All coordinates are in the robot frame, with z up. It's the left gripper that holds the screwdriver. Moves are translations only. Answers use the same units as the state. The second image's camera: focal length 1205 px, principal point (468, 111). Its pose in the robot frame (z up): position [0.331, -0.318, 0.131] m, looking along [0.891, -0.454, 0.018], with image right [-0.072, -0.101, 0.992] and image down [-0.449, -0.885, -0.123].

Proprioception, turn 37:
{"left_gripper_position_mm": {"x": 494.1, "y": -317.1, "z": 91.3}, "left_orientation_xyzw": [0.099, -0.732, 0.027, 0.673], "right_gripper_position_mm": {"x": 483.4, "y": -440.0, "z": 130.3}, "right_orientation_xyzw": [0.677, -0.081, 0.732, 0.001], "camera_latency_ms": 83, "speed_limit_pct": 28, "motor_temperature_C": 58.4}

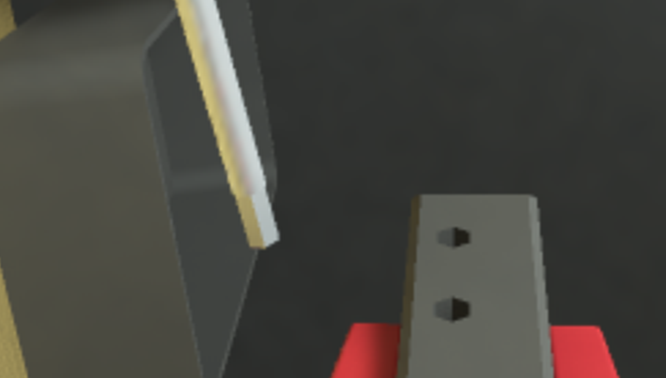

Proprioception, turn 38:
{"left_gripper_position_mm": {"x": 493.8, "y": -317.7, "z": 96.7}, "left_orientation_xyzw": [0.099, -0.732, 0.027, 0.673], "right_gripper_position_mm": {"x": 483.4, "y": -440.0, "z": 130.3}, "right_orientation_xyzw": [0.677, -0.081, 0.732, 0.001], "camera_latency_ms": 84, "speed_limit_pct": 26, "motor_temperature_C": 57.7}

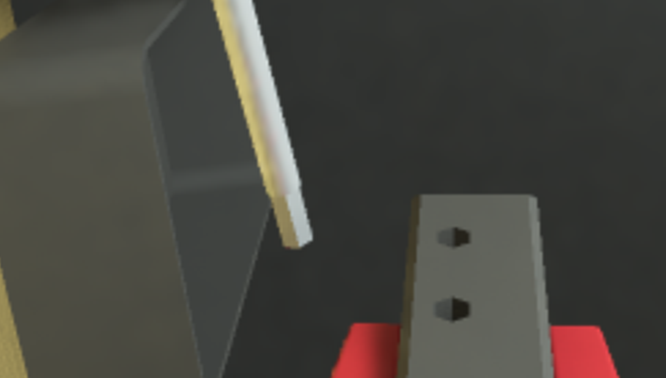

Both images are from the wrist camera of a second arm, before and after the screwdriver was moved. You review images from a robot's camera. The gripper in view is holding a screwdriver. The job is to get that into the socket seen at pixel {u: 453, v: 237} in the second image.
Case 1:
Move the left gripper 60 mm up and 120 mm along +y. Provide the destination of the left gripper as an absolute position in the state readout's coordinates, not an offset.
{"x": 493.8, "y": -197.7, "z": 156.7}
